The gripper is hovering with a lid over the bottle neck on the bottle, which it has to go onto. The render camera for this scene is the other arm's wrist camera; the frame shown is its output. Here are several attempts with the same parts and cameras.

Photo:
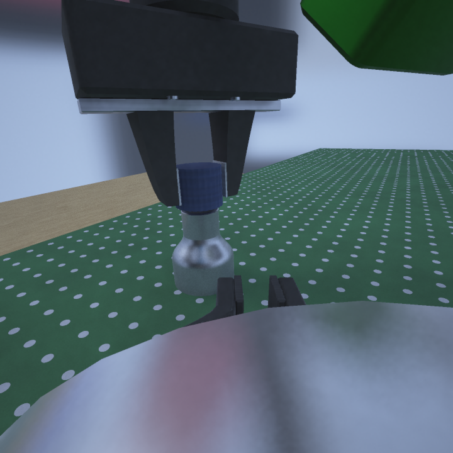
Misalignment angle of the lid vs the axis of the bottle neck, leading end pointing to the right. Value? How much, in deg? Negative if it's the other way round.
0

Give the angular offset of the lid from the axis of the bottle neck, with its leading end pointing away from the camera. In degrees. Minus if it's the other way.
0
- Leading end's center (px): [199, 204]
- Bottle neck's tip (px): [199, 208]

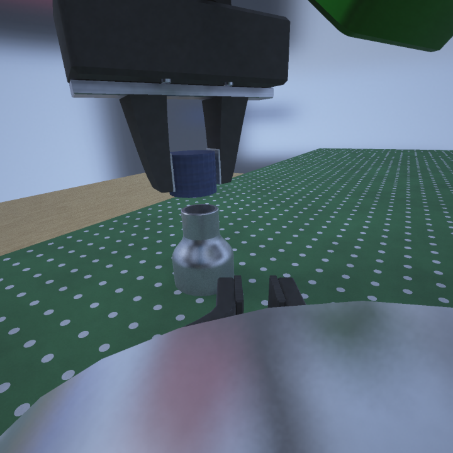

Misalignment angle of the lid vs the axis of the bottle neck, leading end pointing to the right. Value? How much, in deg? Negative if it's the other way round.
0

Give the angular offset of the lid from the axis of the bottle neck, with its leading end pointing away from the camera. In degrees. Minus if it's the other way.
0
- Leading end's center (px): [193, 192]
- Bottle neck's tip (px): [199, 208]

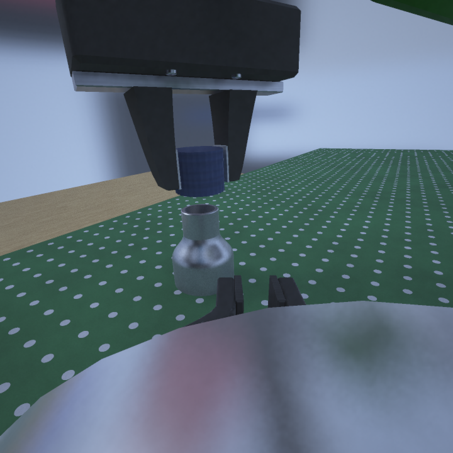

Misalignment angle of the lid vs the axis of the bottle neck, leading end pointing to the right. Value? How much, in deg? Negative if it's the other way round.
0

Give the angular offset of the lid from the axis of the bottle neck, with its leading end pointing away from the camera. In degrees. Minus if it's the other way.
2
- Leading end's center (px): [200, 190]
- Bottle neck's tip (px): [199, 208]

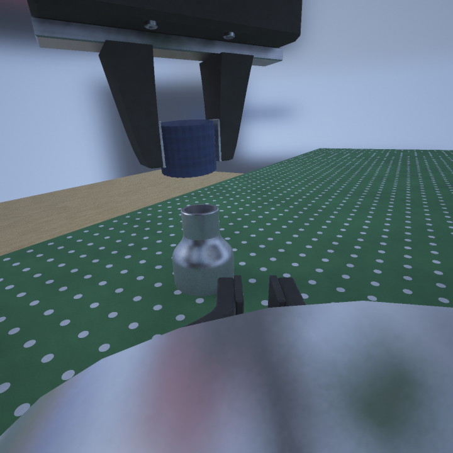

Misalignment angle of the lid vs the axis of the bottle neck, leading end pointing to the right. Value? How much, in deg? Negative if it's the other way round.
1

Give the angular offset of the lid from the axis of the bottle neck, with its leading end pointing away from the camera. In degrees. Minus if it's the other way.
6
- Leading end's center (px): [189, 170]
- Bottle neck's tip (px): [199, 208]
